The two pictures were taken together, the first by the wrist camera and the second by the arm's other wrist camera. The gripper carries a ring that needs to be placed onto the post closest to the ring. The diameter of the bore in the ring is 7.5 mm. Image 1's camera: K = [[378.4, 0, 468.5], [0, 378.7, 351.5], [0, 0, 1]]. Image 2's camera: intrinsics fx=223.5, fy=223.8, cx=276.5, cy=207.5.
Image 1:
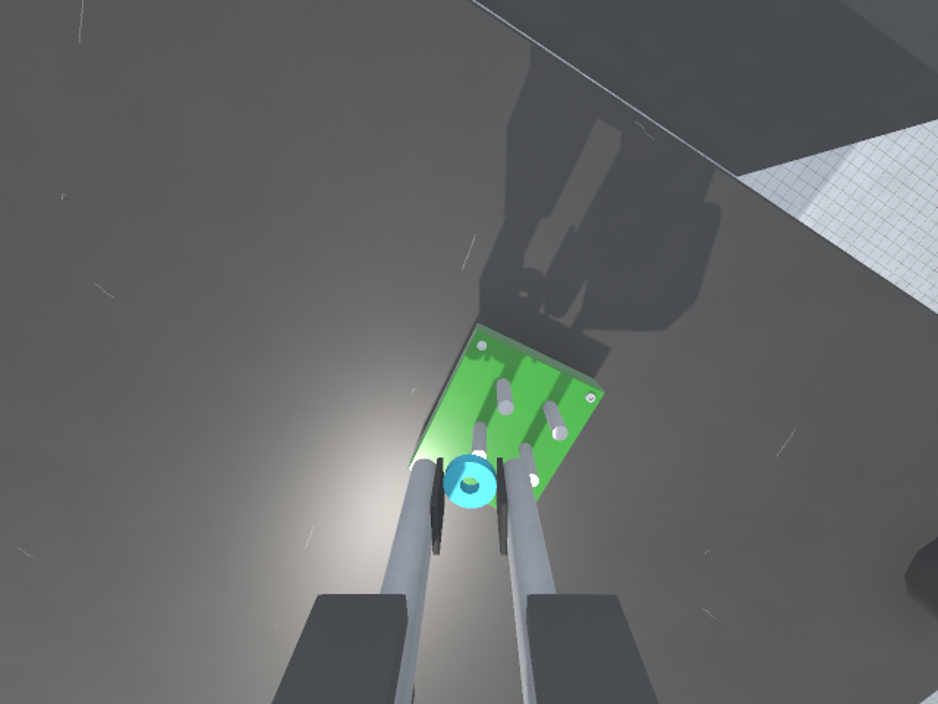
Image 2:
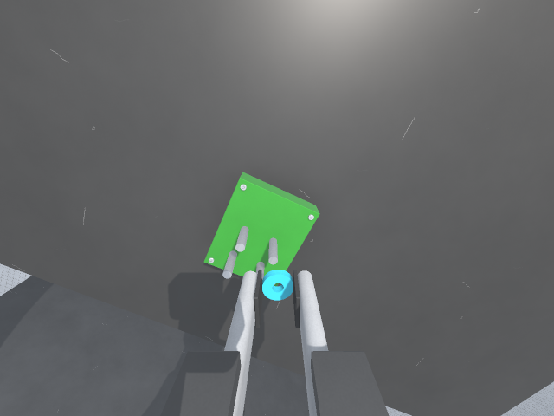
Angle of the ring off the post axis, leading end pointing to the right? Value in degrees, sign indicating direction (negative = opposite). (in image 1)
2
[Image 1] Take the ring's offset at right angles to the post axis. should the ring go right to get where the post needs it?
yes
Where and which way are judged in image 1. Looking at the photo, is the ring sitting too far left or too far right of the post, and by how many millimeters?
Too far left, 3 mm
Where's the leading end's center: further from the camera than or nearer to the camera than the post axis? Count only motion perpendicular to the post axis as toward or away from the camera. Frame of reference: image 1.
nearer
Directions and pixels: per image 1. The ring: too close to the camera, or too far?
Too close
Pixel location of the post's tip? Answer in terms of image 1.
(478, 456)
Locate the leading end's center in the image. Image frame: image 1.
(470, 476)
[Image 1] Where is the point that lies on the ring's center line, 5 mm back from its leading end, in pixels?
(469, 484)
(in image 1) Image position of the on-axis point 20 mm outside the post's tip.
(477, 483)
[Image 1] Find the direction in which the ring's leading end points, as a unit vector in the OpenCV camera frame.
[0.09, -0.28, 0.96]
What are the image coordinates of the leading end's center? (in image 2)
(277, 282)
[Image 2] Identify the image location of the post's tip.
(273, 260)
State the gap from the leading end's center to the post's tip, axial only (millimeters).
20
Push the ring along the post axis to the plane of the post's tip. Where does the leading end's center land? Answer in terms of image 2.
(276, 264)
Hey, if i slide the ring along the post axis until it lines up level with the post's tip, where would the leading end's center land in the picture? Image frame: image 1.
(472, 450)
